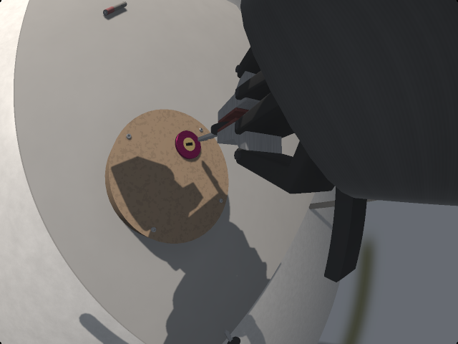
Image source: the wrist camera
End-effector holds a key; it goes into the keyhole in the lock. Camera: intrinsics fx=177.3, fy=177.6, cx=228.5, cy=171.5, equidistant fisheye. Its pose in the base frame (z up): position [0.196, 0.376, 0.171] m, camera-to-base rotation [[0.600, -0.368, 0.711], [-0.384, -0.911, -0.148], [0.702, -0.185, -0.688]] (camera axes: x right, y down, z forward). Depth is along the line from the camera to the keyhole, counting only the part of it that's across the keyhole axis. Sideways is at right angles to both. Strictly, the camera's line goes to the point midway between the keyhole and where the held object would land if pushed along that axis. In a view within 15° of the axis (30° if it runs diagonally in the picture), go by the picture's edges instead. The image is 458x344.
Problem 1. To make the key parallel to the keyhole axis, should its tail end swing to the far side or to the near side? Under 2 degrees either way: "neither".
far side

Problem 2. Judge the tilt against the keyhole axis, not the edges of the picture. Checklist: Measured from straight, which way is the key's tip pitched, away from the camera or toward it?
The tip is pitched 8° away from the camera.

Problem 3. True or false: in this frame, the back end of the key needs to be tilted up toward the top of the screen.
True

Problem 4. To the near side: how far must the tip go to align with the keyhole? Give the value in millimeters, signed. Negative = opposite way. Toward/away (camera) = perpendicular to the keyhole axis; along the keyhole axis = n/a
+3

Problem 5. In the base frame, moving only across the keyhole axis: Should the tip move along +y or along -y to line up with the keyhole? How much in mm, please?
1 mm +y

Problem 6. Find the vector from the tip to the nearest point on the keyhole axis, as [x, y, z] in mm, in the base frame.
[-3.4, 0.9, 0.0]

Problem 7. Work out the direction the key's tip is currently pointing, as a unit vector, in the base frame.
[0.13, 0.11, -0.99]

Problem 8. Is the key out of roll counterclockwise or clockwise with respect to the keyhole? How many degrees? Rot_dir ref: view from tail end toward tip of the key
Unclear from this view: probably between 46 degrees clockwise and 8 degrees clockwise. A closer look or another angle would help.
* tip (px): [199, 140]
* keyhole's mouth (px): [189, 144]
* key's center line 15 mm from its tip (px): [208, 136]
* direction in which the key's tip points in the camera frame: [-0.66, 0.04, 0.75]
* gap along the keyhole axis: 12 mm
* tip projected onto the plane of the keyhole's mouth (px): [192, 144]
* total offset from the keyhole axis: 4 mm
